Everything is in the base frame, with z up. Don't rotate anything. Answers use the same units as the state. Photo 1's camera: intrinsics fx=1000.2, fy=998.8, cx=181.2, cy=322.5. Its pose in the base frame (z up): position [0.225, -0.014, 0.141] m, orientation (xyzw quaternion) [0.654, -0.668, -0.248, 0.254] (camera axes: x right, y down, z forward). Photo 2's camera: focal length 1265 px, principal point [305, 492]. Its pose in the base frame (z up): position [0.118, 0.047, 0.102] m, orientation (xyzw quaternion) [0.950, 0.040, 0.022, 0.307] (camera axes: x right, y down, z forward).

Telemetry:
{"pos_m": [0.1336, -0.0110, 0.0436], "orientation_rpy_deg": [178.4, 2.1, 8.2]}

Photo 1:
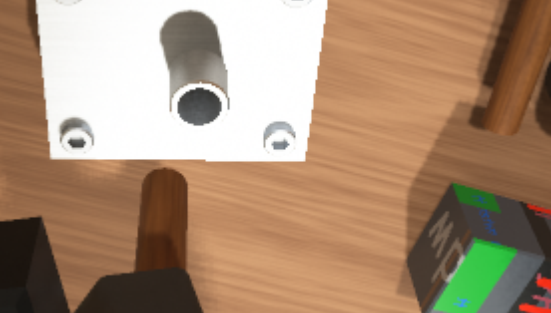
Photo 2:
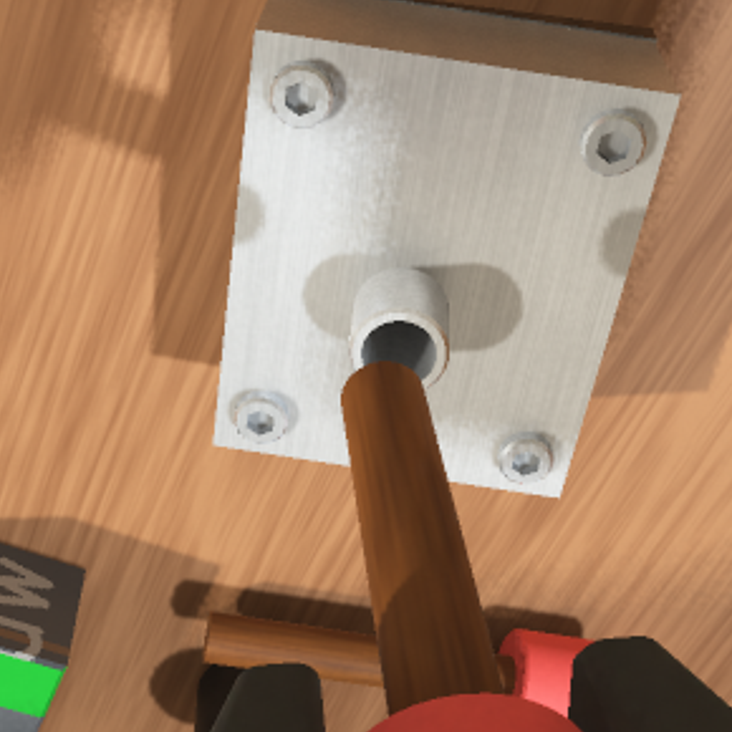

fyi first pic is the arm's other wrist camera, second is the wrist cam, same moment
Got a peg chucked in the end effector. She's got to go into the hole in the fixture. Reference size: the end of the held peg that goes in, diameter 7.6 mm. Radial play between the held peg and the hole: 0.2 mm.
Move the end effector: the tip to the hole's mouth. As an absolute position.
[0.1374, -0.0172, 0.0243]
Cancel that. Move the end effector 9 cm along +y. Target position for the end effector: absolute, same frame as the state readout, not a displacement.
[0.1336, 0.0790, 0.0436]
